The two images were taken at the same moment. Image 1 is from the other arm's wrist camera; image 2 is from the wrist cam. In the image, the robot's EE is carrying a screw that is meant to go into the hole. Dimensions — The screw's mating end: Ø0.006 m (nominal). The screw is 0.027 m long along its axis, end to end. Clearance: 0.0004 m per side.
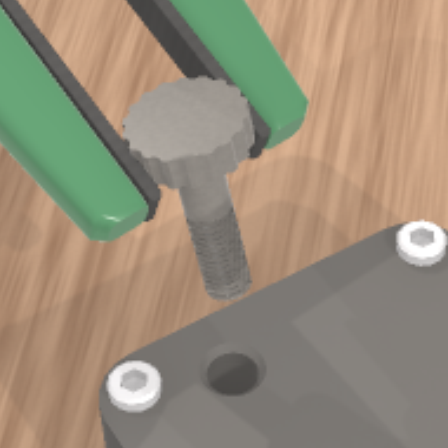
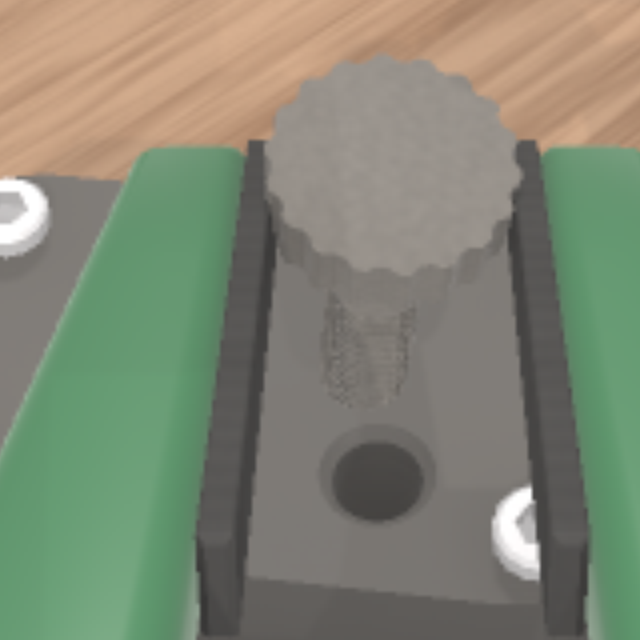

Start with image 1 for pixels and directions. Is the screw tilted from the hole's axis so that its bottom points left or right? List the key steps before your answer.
Bottom at [228, 284]
20 mm back along its center line: [197, 164]
If it were straight, that would be at [223, 171]
The difference has a component of 25.8 px left
At about 8.8 px/mm, that's 25.8 / 8.8 = 2.9 mm
Its upper end leans asin(2.9 / 20) = 8° that way, so its bottom points right
Answer: Right
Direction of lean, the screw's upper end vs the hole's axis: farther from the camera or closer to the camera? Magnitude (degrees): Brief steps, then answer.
If it were straight, the screw would be seen about 40° from end-on
It's seen about 45° from end-on
Its upper end leans 45 - 40 = 5° farther from the camera, so its bottom points closer to the camera
Answer: 5° farther
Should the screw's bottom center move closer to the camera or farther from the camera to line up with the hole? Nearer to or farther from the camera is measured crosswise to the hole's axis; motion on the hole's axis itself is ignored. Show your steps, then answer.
Image 1: bottom at [228, 284], hole at [232, 369]
Image 2: bottom at [362, 372], hole at [377, 474]
Let g be the gap along the axis, d the offset away from image 1's camera, and s the offset to the right in image 1
s ≈ 0.0 mm
In image 1 it looks 10.3 mm out along the axis: 0.6 g + 0.8 d = 10.3
In image 2 it looks 6.8 mm out along the axis: 0.51 g - 0.69 d + 0.51 s = 6.8
Solving: g = 15.3 mm, d = 1.4 mm
Answer: Closer
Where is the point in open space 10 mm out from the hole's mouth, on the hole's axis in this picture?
[230, 320]
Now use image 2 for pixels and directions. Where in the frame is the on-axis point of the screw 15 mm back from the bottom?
[378, 265]
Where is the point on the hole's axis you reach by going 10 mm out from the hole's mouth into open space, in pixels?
[376, 399]
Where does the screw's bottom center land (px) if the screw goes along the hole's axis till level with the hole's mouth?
[365, 488]
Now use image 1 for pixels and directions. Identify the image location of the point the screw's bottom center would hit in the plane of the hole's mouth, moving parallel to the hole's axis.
[232, 359]
